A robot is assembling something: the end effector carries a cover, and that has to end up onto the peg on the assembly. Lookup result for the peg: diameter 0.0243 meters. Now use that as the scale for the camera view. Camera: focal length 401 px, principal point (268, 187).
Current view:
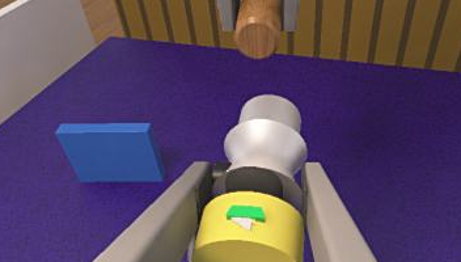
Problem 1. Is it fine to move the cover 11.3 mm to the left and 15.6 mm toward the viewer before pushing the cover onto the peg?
Not yet. Tilt the cover's back end 3° to the right, pivoting on its leading end. Then make that move, and guide it straight on.
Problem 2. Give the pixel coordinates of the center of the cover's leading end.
(270, 119)
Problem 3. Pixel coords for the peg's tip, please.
(256, 41)
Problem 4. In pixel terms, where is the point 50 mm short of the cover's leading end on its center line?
(257, 199)
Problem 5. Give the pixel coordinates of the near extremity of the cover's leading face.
(274, 94)
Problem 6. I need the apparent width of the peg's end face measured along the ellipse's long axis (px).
39 px
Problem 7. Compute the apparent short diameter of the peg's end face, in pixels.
35 px
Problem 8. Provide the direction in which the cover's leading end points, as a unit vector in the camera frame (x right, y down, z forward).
[0.11, -0.76, 0.64]
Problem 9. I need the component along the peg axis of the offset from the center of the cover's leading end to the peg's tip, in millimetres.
42.3 mm
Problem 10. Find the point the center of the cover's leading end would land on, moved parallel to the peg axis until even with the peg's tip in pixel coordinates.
(274, 69)
